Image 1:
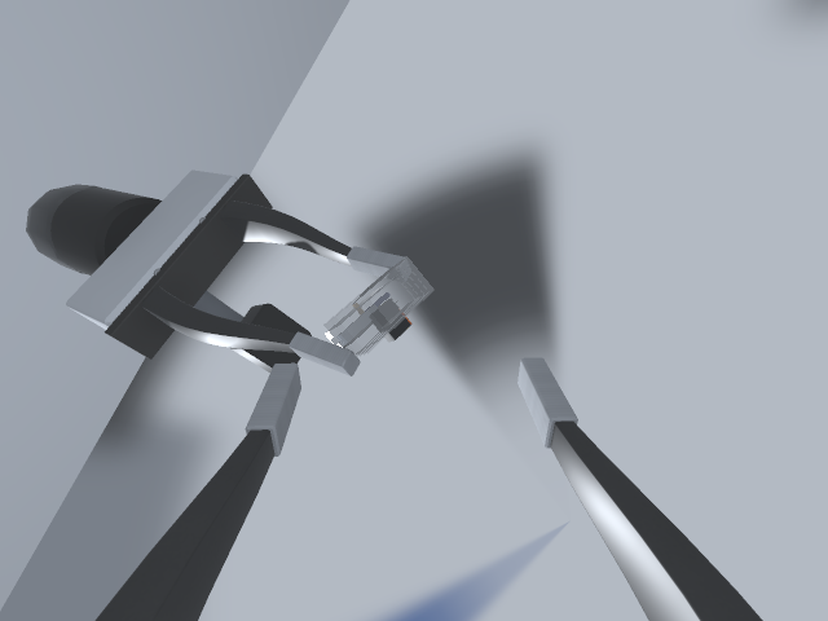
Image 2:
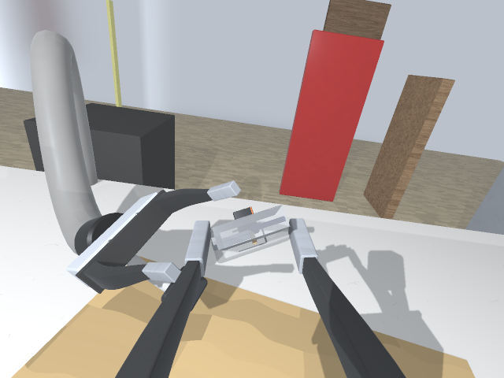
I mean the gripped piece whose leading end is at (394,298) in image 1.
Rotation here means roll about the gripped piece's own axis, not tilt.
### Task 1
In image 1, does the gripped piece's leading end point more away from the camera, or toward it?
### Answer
toward

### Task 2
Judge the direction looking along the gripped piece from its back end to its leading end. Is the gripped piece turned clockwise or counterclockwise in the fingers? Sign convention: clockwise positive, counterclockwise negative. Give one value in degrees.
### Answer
-17

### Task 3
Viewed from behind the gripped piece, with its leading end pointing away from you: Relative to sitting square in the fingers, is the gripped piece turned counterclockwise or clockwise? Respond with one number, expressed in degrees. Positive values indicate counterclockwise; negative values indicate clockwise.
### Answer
17

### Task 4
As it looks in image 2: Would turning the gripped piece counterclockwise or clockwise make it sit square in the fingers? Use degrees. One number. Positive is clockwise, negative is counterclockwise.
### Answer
17

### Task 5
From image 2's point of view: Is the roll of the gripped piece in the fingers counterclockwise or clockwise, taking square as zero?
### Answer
counterclockwise
